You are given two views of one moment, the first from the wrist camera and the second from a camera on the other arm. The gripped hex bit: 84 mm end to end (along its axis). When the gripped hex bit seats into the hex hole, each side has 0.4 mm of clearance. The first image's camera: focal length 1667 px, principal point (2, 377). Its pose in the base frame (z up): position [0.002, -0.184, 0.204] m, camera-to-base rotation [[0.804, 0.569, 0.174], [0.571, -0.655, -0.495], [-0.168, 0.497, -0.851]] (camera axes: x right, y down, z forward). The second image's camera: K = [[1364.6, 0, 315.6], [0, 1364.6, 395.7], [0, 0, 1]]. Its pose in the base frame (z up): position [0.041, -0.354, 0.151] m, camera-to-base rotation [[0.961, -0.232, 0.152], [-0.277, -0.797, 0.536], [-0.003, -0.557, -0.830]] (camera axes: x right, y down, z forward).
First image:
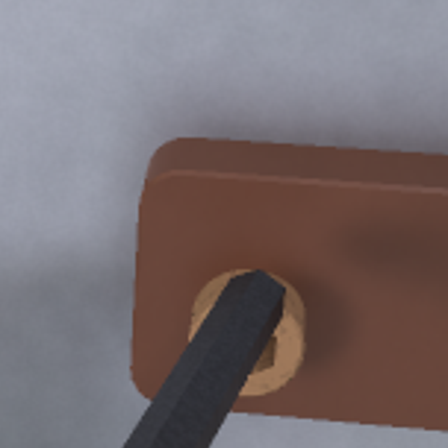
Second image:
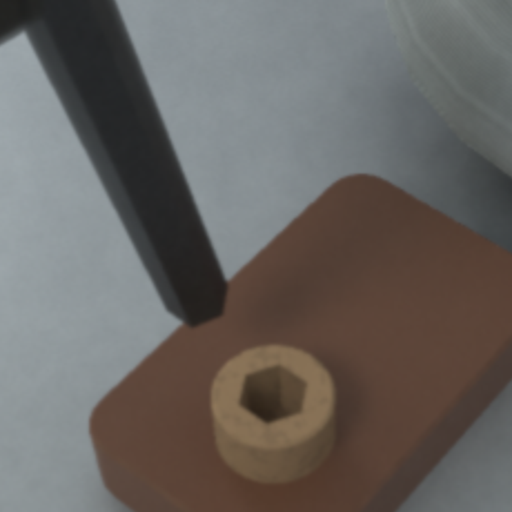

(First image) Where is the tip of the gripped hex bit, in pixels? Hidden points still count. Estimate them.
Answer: (257, 295)

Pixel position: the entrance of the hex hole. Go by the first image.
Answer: (245, 349)

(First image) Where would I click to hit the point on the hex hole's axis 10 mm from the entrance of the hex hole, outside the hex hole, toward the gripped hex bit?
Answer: (242, 389)

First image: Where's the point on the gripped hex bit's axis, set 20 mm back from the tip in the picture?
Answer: (207, 378)

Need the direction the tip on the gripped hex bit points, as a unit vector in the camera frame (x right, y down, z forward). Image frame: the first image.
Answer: [0.39, -0.49, 0.78]

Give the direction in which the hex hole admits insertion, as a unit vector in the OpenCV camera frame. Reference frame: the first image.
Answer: [0.17, -0.50, 0.85]

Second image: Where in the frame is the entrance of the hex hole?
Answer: (273, 393)

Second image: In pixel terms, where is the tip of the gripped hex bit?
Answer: (198, 300)

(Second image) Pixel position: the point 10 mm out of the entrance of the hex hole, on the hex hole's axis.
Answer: (270, 342)

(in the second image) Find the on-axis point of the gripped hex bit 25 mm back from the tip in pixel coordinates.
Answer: (147, 188)

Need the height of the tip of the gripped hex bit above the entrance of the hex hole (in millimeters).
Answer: 7

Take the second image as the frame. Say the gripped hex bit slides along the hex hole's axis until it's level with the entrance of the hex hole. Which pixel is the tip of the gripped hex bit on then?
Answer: (203, 338)

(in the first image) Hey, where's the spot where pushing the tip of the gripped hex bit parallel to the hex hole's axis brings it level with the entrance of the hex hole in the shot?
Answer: (260, 267)

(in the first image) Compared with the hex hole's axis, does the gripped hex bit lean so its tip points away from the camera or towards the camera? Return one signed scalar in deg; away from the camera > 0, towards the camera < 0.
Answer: -2.1

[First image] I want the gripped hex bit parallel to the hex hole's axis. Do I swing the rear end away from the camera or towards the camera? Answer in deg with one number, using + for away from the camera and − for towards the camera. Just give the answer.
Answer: -2.1

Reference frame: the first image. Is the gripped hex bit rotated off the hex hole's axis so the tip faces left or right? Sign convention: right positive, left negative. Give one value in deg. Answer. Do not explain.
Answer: +13.3

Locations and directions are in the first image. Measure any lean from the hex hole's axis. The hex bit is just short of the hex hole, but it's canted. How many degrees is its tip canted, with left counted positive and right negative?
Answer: -13.3°

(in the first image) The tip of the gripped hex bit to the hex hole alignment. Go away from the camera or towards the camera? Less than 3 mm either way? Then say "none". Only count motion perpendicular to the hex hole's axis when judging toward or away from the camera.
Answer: Away

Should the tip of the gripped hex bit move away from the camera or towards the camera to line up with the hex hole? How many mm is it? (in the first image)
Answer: 12 mm away

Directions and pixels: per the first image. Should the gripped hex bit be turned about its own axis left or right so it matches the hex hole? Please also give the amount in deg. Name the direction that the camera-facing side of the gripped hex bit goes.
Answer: 0.0 degrees

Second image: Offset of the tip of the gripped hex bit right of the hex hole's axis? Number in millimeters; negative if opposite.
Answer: -8

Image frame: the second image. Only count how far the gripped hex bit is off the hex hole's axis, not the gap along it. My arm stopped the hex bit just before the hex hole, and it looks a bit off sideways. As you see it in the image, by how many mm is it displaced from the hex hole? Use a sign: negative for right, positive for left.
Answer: +8 mm
